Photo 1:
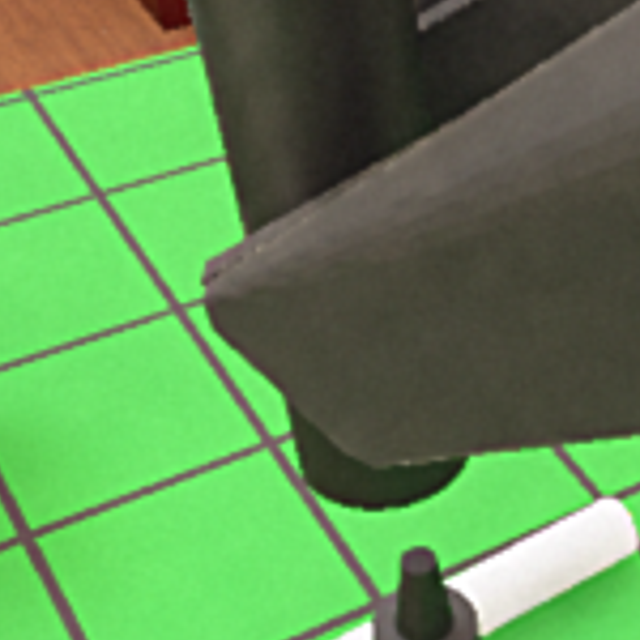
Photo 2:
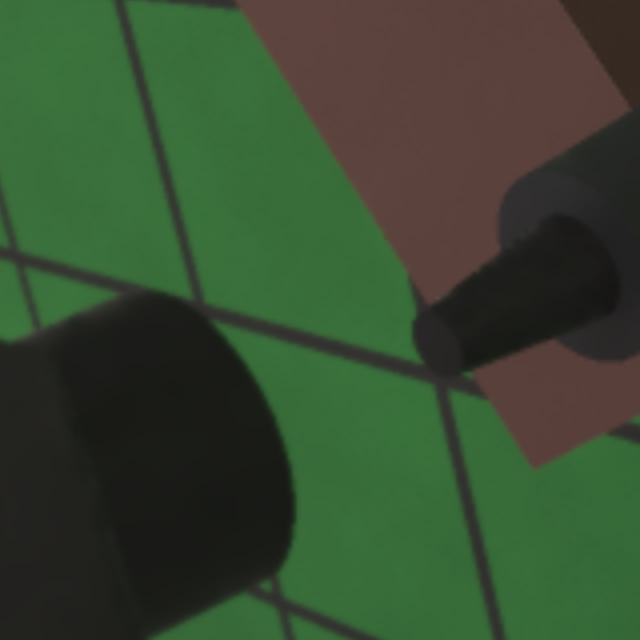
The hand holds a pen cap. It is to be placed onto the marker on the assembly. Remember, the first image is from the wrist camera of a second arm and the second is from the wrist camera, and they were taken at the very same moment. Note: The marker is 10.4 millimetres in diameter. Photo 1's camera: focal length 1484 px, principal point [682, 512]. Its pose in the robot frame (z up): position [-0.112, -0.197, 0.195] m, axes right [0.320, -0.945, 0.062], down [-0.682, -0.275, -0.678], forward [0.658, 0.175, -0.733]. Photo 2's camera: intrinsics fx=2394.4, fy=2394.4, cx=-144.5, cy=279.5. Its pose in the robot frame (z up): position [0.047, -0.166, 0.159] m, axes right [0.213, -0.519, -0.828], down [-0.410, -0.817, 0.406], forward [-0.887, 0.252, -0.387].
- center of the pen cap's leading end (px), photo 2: [197, 434]
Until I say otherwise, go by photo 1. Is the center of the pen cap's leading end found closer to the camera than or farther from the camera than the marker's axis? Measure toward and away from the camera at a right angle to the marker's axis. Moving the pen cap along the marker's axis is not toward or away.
farther
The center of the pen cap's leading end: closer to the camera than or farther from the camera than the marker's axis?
farther
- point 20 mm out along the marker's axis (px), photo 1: [399, 381]
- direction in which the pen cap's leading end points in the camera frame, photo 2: [0.85, -0.35, 0.39]
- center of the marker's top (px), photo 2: [436, 346]
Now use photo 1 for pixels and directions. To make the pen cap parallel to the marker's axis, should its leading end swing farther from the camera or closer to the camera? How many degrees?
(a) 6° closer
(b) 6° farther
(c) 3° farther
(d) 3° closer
c
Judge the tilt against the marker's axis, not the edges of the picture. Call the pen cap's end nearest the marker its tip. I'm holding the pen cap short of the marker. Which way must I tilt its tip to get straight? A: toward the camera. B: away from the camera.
B
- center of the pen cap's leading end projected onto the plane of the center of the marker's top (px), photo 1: [398, 555]
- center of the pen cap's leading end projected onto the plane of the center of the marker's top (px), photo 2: [411, 315]
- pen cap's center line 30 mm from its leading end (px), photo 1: [322, 105]
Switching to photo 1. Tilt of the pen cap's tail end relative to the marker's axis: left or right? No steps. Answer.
left
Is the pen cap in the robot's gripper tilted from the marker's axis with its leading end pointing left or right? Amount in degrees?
right, 3°
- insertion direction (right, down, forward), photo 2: [0.83, -0.41, 0.39]
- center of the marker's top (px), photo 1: [418, 559]
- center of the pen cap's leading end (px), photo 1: [386, 453]
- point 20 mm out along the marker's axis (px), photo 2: [68, 555]
